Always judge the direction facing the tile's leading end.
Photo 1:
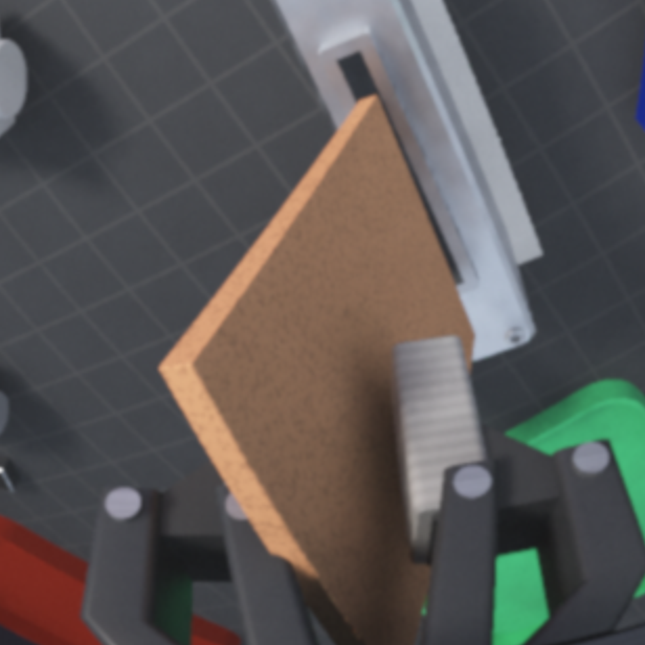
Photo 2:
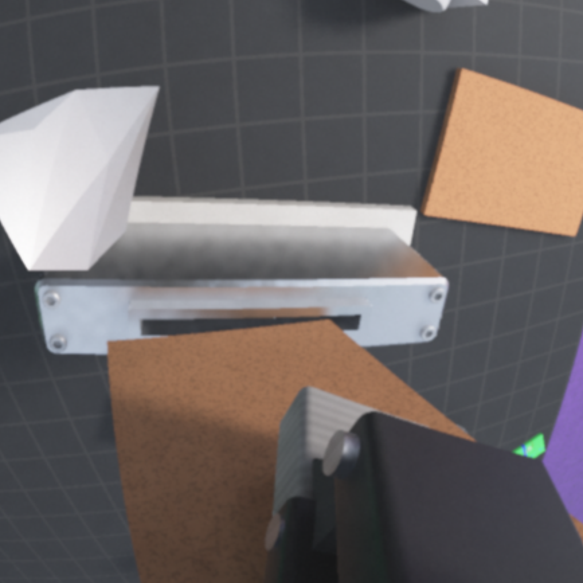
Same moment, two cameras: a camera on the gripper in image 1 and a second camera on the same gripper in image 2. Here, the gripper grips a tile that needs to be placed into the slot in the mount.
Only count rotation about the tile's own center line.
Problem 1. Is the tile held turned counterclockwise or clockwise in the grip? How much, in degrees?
18 degrees clockwise

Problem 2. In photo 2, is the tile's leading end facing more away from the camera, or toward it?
away
